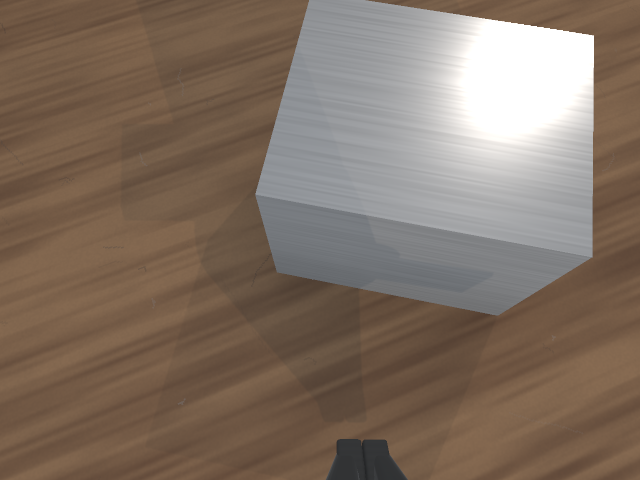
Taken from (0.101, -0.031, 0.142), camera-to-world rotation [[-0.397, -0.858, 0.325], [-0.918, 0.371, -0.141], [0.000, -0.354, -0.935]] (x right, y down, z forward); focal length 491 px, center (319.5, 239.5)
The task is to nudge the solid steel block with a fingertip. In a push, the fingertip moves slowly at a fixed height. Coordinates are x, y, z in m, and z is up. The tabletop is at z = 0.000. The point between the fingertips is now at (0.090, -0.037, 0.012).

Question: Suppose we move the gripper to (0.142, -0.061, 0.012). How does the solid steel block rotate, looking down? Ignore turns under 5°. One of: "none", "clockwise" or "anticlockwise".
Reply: clockwise
